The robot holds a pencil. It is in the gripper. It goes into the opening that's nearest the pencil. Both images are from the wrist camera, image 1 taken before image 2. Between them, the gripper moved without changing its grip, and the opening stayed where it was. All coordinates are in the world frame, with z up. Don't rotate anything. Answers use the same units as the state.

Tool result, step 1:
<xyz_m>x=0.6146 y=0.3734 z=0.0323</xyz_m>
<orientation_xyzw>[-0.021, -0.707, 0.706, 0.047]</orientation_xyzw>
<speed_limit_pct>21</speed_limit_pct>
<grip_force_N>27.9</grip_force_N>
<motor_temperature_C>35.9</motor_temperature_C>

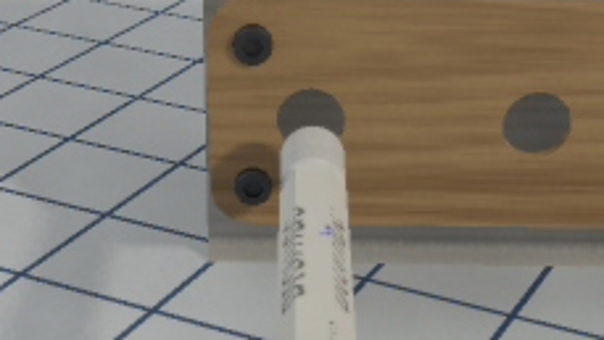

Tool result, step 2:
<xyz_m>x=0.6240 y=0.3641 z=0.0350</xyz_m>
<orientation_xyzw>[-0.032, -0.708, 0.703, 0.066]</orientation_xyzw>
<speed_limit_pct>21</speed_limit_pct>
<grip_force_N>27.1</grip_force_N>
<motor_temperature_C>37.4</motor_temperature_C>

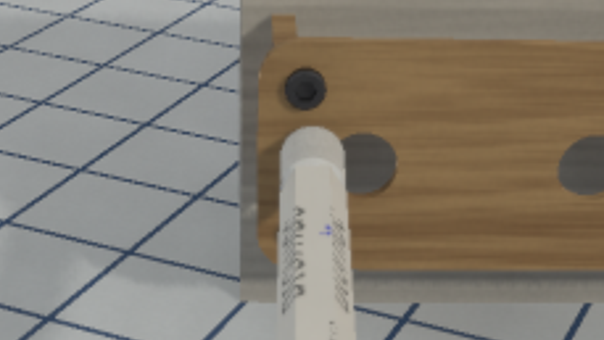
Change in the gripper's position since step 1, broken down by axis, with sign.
x=0.0094 y=-0.0093 z=0.0027
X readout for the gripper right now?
0.6240 m
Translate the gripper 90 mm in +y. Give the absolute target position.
x=0.6240 y=0.4541 z=0.0350
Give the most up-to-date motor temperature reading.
37.4 C
